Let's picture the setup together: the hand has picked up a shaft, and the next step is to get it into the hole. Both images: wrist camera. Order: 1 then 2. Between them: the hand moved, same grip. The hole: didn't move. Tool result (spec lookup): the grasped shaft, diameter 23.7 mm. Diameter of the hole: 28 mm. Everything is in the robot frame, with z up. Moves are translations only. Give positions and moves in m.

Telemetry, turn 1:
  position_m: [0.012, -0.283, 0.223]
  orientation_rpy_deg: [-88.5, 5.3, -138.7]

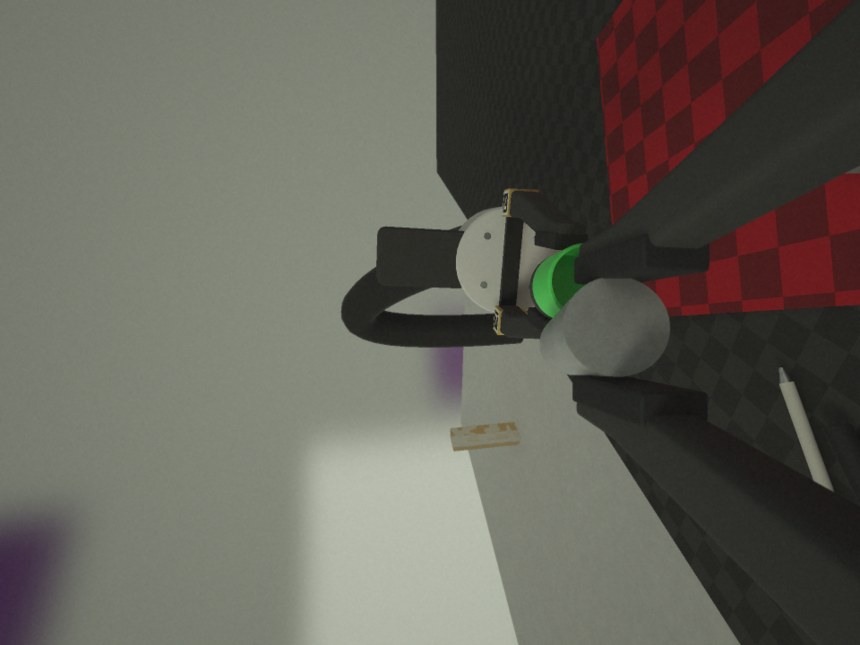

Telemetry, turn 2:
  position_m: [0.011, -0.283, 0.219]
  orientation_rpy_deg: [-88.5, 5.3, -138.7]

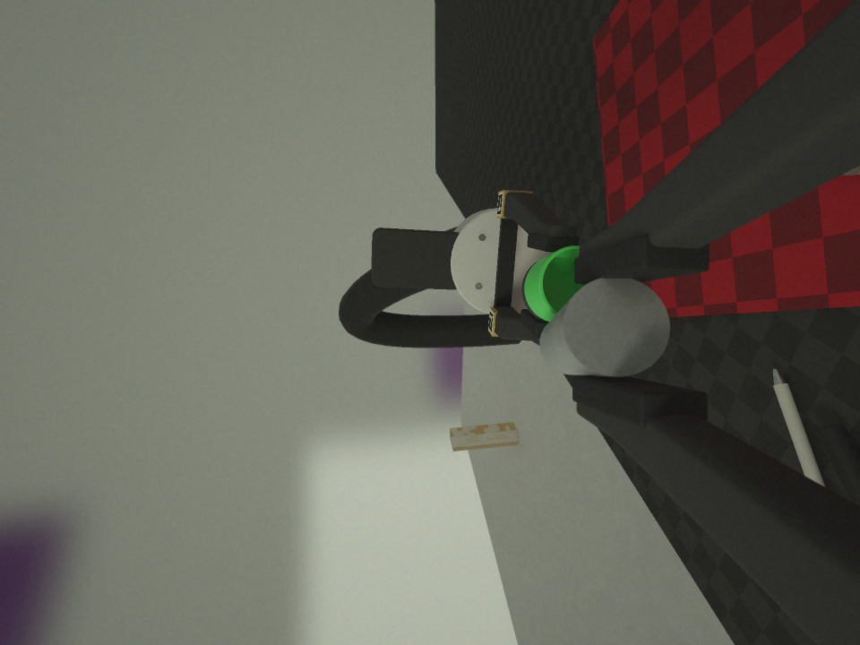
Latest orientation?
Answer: [-88.5, 5.3, -138.7]

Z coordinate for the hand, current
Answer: 0.219
